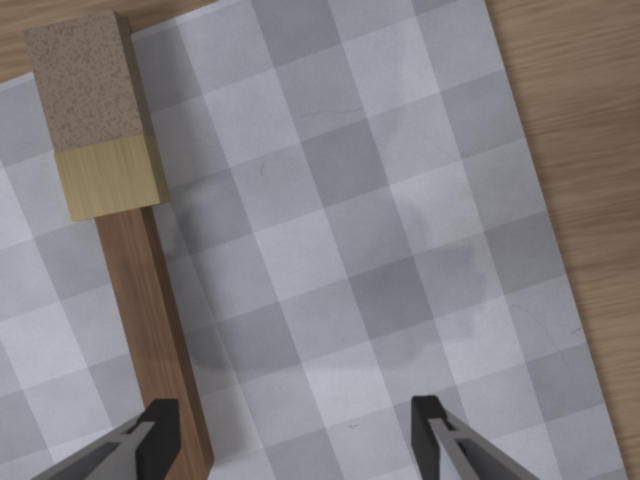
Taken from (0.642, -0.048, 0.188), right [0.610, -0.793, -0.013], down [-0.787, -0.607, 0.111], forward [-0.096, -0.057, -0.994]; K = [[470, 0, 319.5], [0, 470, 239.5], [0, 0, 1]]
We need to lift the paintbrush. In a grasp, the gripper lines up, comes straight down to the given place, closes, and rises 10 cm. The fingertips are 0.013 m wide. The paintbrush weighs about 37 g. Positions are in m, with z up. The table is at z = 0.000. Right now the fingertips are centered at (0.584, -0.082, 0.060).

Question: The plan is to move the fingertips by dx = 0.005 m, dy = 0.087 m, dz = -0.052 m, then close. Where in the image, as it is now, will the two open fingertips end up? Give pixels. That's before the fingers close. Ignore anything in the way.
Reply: (45, 215) and (216, 212)

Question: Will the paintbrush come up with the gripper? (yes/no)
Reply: yes
